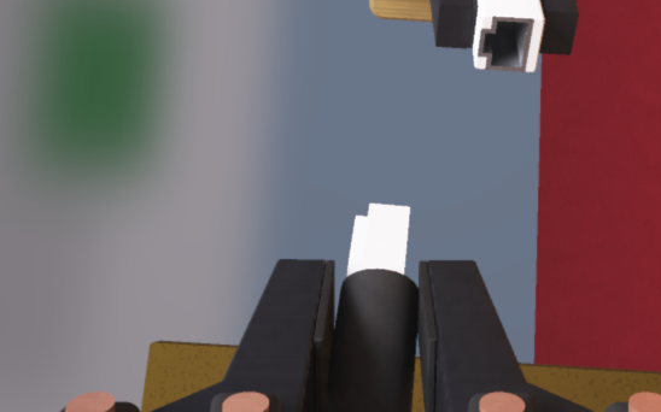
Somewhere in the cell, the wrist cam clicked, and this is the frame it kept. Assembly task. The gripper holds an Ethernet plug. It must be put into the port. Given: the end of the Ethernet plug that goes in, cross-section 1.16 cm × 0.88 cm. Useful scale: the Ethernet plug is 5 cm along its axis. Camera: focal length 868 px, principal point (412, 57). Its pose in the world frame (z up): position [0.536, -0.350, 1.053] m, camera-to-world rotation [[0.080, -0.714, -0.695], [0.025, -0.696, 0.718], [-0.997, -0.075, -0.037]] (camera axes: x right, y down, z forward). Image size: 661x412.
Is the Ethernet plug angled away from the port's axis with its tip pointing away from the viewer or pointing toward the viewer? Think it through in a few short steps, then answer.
Tip at (388, 227)
30 mm back along its center line: (369, 389)
If it were straight, that would be at (382, 382)
The difference has a component of 7.4 px away from the viewer
At about 4.47 px/mm, that's 7.4 / 4.47 = 1.7 mm
Its back end leans asin(1.7 / 30) = 3° that way, so its tip points toward the viewer
Final answer: toward
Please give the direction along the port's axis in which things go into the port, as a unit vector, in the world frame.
[-0.18, 0.98, 0.00]
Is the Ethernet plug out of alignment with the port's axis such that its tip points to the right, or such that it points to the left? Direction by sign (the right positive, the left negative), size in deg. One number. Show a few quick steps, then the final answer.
Tip at (388, 227)
30 mm back along its center line: (369, 389)
If it were straight, that would be at (382, 382)
The difference has a component of 13.4 px to the left
At about 7.1 px/mm, that's 13.4 / 7.1 = 1.9 mm
Its back end leans asin(1.9 / 30) = 4° that way, so its tip points to the right
Final answer: 4
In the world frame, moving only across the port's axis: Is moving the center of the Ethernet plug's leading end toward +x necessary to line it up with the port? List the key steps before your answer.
Move to the right ≈ 25.1 mm, along [0.15, 0.03, -0.99]
Move away from the viewer ≈ 1.0 mm, along [-0.97, -0.18, -0.16]
x: 25.1 × 0.15 + 1.0 × -0.97 = 2.8 mm
Final answer: yes
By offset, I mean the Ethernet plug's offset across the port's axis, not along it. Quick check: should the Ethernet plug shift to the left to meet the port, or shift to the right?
It should shift to the right.
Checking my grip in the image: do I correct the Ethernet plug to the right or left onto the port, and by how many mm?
Right, 25.1 mm
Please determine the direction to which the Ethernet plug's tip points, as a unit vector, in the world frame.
[-0.12, 0.99, -0.05]
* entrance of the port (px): (509, 44)
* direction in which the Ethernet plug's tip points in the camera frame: [0.06, -0.60, 0.79]
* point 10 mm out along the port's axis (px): (513, 70)
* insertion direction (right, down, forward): [0.01, -0.56, 0.83]
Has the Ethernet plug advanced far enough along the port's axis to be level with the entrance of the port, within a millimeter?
no
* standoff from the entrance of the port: 55.7 mm
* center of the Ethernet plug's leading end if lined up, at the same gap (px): (538, 224)
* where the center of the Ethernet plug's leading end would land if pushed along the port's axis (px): (395, 47)
